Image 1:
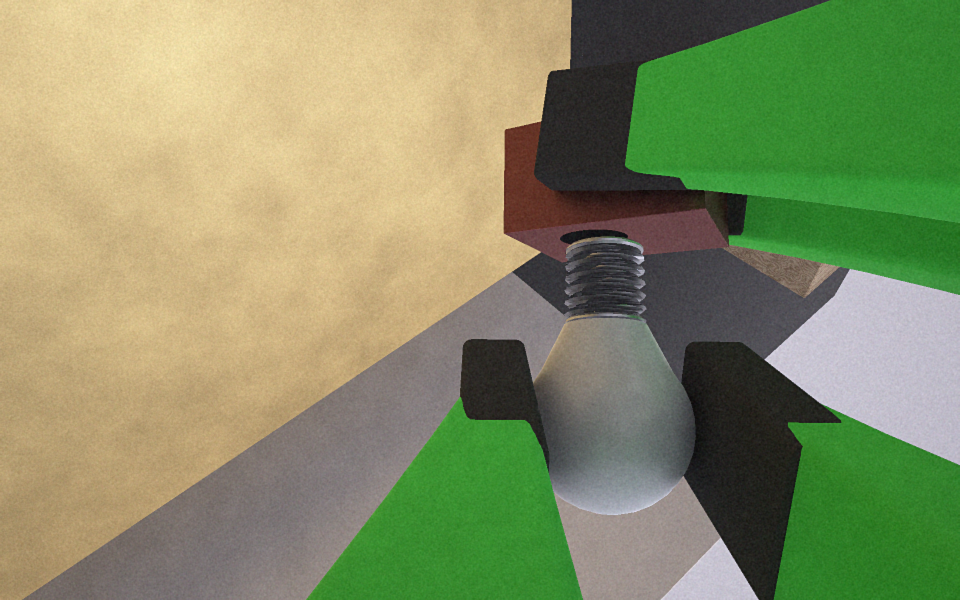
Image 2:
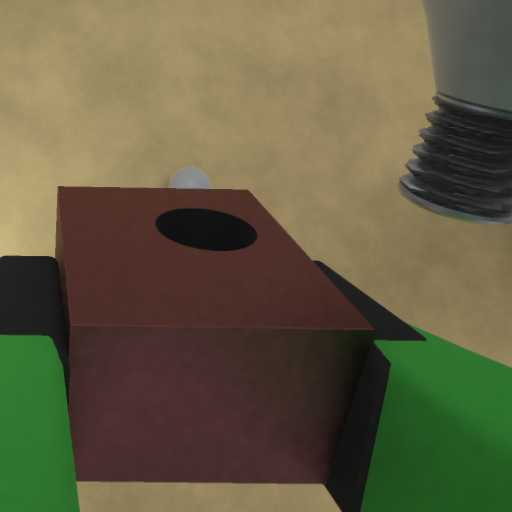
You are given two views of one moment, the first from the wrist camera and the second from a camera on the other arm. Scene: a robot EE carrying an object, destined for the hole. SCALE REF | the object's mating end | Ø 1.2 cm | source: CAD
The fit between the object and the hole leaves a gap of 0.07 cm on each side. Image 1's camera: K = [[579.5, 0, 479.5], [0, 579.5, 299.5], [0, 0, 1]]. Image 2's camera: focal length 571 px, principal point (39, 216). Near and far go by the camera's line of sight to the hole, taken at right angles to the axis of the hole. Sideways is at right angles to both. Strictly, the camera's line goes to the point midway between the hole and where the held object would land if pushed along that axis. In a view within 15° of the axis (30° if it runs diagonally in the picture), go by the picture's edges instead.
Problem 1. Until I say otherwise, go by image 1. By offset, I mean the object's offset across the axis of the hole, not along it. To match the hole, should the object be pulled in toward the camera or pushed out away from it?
Pushed out
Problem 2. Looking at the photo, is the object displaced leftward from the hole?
No
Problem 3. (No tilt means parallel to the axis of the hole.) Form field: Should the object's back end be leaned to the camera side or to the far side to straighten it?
The back end should be leaned 5° to the far side.
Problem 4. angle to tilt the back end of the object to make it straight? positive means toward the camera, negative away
-5°
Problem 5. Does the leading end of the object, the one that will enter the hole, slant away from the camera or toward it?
away
